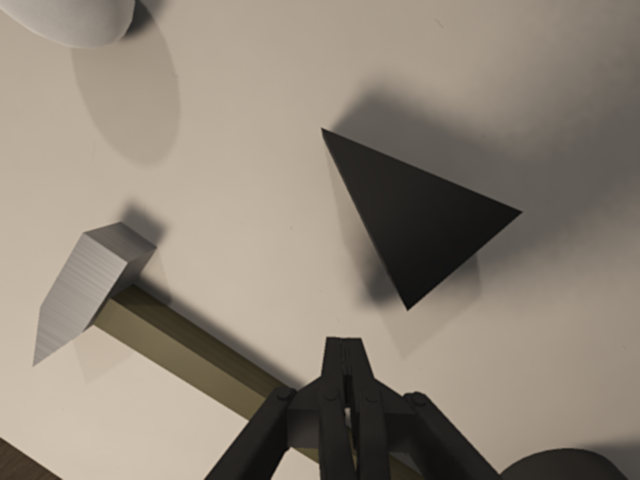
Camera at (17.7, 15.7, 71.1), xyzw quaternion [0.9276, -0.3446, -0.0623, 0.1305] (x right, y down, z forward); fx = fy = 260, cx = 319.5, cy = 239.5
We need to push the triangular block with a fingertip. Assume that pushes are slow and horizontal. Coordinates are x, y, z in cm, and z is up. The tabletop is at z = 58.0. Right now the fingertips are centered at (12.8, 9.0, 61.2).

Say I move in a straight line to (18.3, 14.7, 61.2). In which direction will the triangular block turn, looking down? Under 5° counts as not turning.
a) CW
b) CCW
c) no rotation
a
